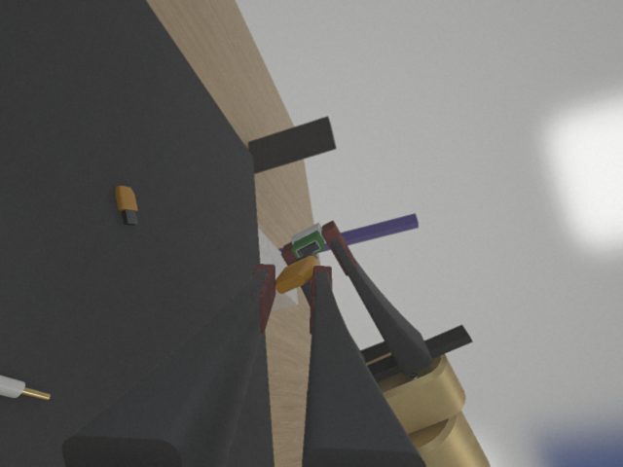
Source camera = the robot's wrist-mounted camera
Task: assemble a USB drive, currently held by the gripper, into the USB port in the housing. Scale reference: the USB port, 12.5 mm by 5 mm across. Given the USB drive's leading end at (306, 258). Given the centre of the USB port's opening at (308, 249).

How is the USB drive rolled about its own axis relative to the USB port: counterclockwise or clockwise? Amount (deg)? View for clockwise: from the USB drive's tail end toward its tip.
0 deg

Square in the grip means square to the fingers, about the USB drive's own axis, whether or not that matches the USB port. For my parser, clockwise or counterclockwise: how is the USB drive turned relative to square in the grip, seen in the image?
counterclockwise

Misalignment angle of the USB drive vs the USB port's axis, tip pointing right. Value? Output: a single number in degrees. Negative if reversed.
9
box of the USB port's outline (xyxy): [296, 241, 320, 258]
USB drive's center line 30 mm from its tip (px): (291, 281)
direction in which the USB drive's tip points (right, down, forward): [0.20, -0.27, 0.94]
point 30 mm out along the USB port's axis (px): (305, 270)
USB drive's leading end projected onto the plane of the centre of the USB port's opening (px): (307, 248)
